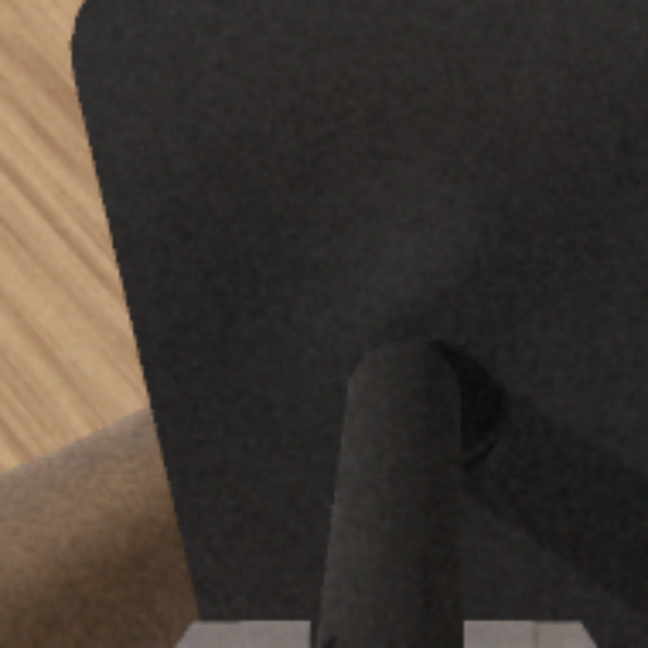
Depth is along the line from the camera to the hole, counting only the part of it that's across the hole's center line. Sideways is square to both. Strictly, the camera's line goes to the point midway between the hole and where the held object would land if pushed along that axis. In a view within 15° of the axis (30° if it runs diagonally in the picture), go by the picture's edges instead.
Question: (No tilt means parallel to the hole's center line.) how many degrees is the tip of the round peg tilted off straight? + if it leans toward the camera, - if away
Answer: -5°

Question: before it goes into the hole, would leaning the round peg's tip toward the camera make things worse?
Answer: no

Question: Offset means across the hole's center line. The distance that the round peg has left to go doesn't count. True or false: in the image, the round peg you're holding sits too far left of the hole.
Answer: True

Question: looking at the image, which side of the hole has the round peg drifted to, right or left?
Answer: left

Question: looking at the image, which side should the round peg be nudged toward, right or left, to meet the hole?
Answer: right

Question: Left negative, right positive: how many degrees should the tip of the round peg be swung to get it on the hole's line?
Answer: 10°

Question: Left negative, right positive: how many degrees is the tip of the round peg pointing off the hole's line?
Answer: -10°

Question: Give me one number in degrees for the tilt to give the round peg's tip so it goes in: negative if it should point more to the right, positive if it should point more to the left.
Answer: -10°
